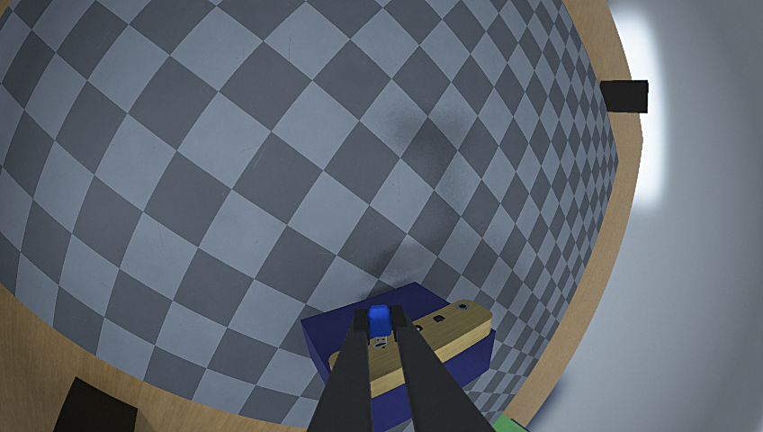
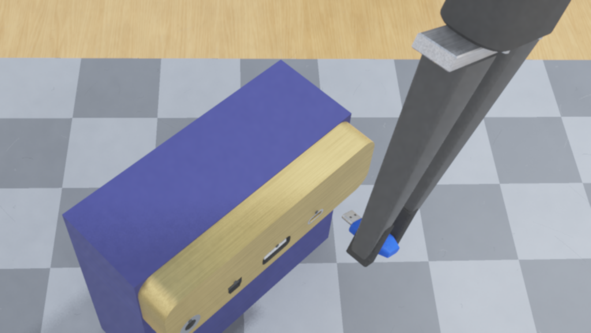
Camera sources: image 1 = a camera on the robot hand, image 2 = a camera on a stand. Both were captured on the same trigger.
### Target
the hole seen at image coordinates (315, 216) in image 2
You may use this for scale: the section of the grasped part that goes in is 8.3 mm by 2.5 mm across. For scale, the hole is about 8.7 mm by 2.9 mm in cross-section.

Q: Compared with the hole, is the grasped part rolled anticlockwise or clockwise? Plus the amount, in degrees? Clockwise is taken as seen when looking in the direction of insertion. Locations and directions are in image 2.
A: 25° clockwise

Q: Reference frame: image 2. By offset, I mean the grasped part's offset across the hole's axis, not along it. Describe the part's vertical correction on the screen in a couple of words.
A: Move it down

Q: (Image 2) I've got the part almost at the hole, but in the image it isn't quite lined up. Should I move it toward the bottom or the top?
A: bottom

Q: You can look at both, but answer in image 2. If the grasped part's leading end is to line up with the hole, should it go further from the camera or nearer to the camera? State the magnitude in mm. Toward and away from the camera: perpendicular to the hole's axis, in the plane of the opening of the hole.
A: 8 mm further

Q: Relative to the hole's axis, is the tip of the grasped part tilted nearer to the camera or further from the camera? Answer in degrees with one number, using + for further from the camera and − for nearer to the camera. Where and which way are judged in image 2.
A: 2
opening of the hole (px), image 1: (380, 344)
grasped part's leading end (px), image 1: (380, 342)
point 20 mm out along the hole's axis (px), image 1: (378, 322)
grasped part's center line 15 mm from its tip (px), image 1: (379, 324)
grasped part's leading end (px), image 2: (346, 213)
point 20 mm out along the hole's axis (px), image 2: (346, 242)
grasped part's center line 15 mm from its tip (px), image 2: (370, 233)
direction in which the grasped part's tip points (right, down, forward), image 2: [-0.70, -0.58, 0.40]
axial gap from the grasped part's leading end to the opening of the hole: 13 mm
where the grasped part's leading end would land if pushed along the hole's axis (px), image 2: (325, 196)
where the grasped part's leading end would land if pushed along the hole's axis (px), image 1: (382, 356)

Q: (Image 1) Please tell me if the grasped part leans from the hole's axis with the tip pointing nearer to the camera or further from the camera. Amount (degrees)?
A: 1° further
